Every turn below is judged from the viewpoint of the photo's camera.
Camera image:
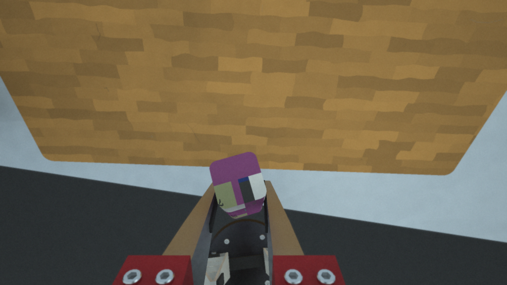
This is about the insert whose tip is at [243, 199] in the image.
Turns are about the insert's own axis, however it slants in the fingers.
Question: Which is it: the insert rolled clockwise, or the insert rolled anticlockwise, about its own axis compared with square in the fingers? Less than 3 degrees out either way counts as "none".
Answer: anticlockwise

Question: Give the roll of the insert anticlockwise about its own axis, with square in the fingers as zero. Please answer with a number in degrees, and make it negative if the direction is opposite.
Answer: 16
